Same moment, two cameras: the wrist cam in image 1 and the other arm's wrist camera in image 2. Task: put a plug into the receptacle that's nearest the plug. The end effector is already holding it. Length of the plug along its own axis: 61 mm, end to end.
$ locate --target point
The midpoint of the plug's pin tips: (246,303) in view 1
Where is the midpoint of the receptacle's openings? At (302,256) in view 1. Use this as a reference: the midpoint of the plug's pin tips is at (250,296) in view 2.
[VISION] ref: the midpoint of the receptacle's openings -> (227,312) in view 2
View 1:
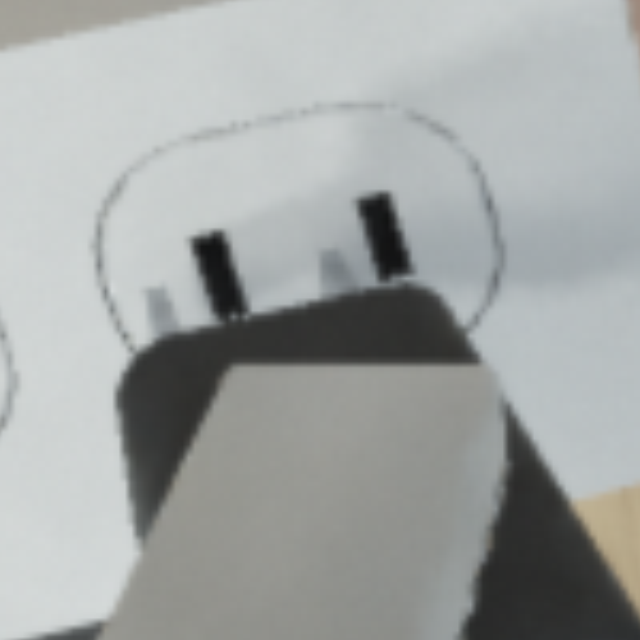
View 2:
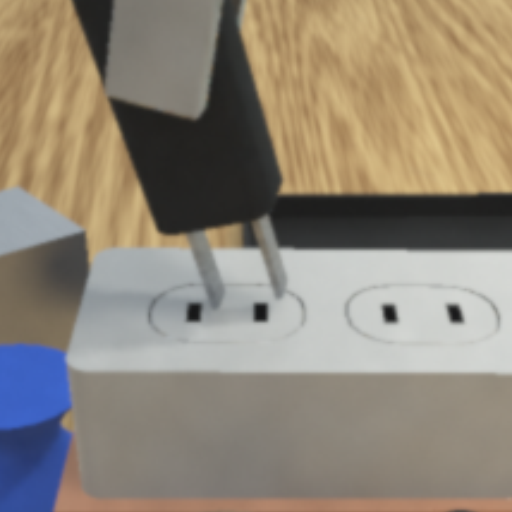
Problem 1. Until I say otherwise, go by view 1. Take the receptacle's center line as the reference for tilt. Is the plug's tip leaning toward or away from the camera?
It's leaning away from the camera.
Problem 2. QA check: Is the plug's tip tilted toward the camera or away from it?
The tip is tilted 7° away from the camera.
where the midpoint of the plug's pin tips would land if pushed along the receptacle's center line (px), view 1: (249,286)
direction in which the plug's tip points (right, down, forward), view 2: [0.24, 0.77, 0.59]
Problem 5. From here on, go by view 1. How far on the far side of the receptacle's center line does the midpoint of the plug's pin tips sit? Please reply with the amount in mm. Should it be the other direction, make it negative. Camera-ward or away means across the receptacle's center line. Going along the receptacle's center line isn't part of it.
3
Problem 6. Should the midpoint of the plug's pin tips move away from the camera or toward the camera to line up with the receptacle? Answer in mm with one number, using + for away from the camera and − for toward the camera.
-3
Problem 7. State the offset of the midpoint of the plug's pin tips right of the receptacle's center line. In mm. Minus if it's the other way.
-4
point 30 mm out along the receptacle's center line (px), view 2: (224,160)
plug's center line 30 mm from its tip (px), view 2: (202,149)
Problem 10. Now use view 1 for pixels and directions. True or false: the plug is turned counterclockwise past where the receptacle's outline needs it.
False
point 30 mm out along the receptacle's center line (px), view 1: (268,491)
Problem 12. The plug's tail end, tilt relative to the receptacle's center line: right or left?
right
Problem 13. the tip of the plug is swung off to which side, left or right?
left
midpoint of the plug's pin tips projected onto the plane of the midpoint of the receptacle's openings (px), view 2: (250,308)
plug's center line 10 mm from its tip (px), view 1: (271,363)
